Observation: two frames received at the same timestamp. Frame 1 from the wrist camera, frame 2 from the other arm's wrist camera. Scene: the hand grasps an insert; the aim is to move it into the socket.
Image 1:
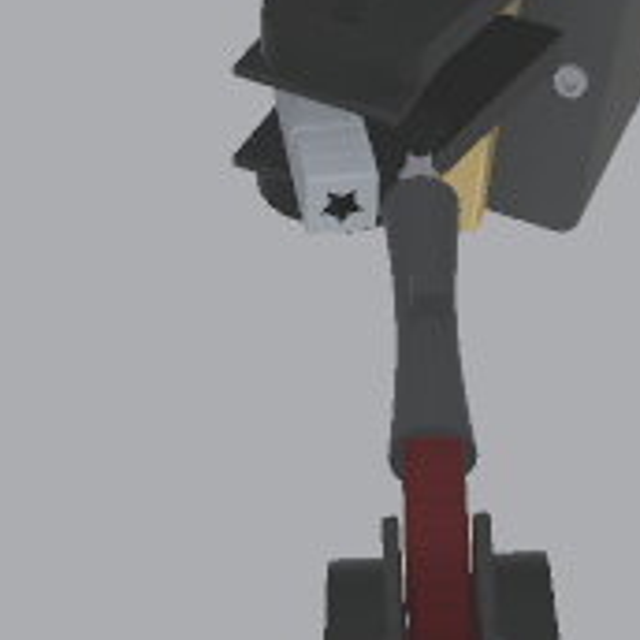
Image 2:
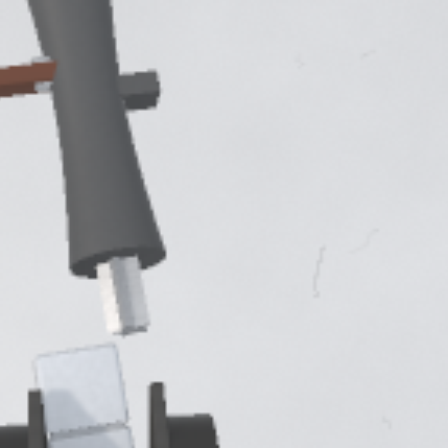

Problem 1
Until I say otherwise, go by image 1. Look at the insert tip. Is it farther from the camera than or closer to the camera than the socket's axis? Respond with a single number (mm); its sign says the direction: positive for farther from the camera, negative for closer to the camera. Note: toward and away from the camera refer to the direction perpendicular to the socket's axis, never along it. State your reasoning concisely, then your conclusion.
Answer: Image 1: leading end at [419, 166], socket at [342, 206]
Image 2: leading end at [130, 330], socket at [73, 351]
Let g be the gap along the axis, d the offset away from image 1's camera, and s the offset to the right in image 1
s ≈ 9.5 mm
In image 1 it looks -2.2 mm out along the axis: 0.69 g + 0.72 d - 0.03 s = -2.2
In image 2 it looks 1.1 mm out along the axis: 1.0 g + 0.02 d + 0.07 s = 1.1
Solving: g = 0.5 mm, d = -3.1 mm
Answer: -3.1
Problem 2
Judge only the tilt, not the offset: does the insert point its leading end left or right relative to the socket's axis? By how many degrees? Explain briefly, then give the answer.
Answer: Leading end at [419, 166]
50 mm back along its center line: [436, 538]
If it were straight, that would be at [529, 534]
The difference has a component of 91.0 px left
At about 10.91 px/mm, that's 91.0 / 10.91 = 8.3 mm
Its rear end leans asin(8.3 / 50) = 10° that way, so its leading end points right
Answer: right, 10°
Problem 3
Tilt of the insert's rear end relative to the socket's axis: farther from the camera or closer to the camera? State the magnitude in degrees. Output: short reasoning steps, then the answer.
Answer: If it were straight, the insert would be seen about 43° from end-on
It's seen about 41° from end-on
Its rear end leans 43 - 41 = 2° closer to the camera, so its leading end points farther from the camera
Answer: closer, 2°
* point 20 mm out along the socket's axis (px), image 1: [375, 337]
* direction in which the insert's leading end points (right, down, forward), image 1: [-0.05, -0.82, 0.56]
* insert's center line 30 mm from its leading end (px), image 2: [79, 52]
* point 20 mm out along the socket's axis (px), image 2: [41, 163]
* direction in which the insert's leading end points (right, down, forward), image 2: [0.17, 0.96, -0.21]
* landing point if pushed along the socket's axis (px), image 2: [131, 335]
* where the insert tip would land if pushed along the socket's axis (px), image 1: [418, 163]
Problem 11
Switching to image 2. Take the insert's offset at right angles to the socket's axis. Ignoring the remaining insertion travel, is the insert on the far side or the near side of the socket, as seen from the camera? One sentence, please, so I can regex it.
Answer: It is on the near side.
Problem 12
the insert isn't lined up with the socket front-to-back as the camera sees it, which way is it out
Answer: forward, toward the camera
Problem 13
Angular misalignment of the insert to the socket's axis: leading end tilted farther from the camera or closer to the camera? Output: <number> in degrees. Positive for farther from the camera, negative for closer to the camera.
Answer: -10
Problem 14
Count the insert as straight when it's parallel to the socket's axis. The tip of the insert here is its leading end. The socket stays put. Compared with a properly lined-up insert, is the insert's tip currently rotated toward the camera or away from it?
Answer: The tip is rotated 10° toward the camera.
